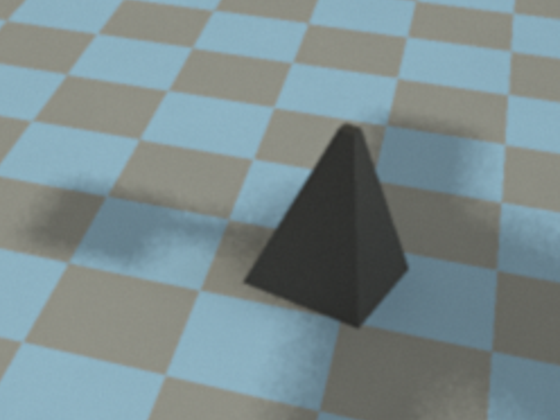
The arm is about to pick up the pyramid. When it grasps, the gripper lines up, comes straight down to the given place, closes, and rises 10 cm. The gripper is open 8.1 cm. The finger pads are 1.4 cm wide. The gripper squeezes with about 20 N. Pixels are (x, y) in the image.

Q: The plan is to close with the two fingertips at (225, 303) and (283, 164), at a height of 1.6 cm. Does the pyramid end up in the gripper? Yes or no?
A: No
